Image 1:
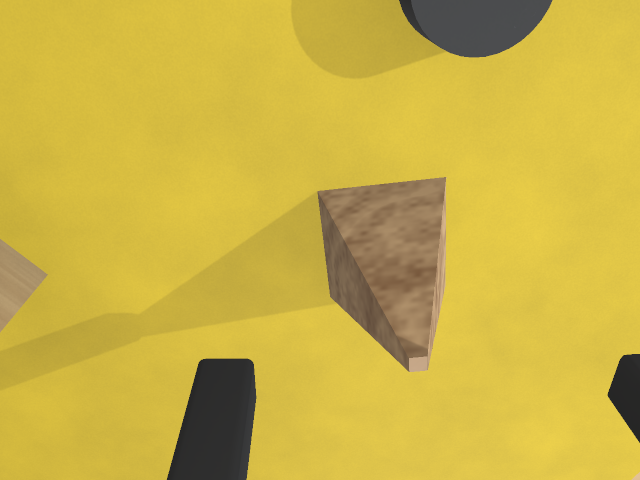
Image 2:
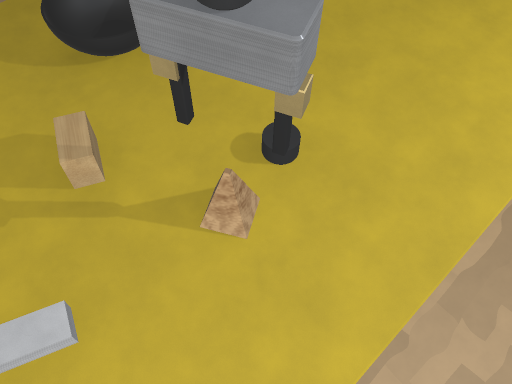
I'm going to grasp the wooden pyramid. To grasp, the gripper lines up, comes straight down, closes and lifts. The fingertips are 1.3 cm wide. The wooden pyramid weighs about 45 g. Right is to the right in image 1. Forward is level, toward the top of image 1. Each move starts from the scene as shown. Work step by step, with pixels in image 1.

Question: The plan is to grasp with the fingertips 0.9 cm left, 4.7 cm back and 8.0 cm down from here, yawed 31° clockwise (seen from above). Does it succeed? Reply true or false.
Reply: Open fingertips: (268, 282) and (437, 362)
Their height above the table: 2.4 cm
Way in: clear.
The fingers overlap it by 0.9 cm from their tips.
They meet a corner or a slope.
That's too steep for friction to hold.
Answer: false

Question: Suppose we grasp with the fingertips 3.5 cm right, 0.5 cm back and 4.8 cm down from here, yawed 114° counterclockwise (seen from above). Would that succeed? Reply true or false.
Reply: Open fingertips: (475, 167) and (540, 367)
Their height above the table: 5.6 cm
Way in: clear.
Between the pads: nothing. They close 1.8 cm to the side of it.
Answer: false

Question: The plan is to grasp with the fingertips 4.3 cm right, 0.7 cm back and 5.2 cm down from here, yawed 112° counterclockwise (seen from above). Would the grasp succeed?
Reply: Open fingertips: (505, 164) and (552, 363)
Their height above the table: 5.1 cm
Way in: clear.
Between the pads: nothing. They close 2.4 cm to the side of it.
Answer: No

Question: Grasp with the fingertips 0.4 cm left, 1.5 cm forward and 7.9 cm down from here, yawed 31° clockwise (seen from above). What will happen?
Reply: Open fingertips: (277, 125) and (471, 234)
Their height above the table: 2.4 cm
Way in: clear.
The fingers overlap it by 1.1 cm from their tips.
They only catch its edge, so the first finger pushes it aside.
Answer: A finger catches its edge, and pushes it aside.

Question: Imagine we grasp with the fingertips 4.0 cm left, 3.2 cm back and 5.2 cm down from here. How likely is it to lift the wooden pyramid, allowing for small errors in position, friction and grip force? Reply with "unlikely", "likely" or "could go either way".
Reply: Open fingertips: (156, 341) and (393, 339)
Their height above the table: 5.2 cm
Way in: a finger hits the wooden pyramid at (410, 366).
Answer: unlikely
